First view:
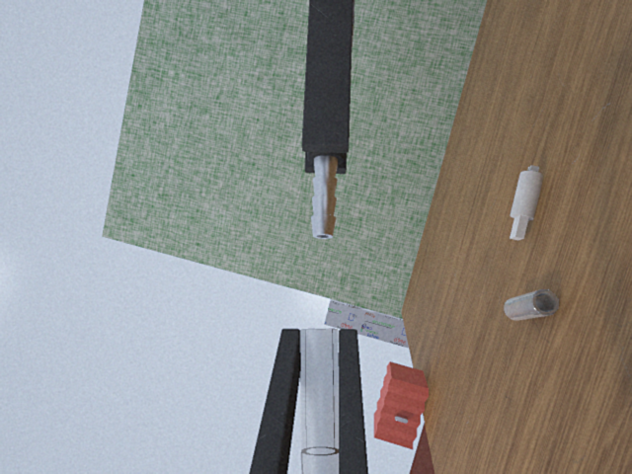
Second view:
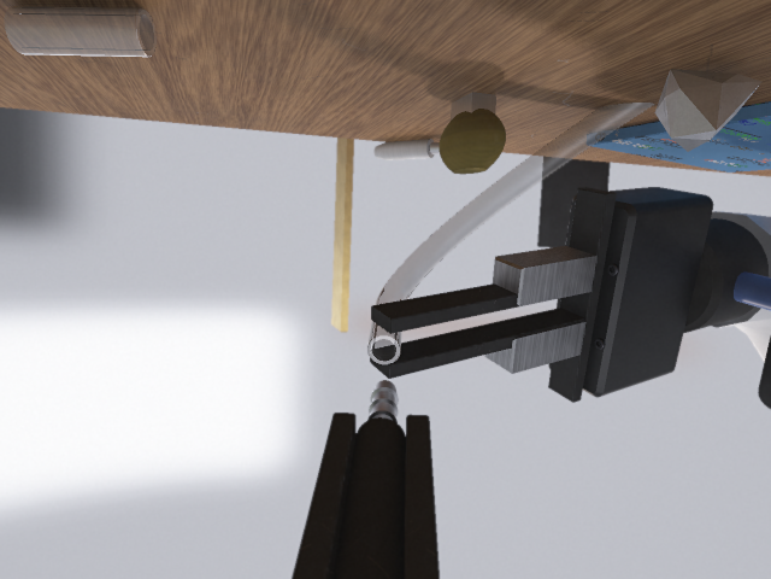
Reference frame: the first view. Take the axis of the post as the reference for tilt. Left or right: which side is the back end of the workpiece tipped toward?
Right

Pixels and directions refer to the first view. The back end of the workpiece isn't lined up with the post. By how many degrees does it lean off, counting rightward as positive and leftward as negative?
+3.1°

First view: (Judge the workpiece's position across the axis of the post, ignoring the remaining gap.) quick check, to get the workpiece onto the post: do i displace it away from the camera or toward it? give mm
toward the camera, 2 mm

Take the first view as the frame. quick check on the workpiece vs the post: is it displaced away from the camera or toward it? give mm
away from the camera, 2 mm

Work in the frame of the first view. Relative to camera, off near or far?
Far
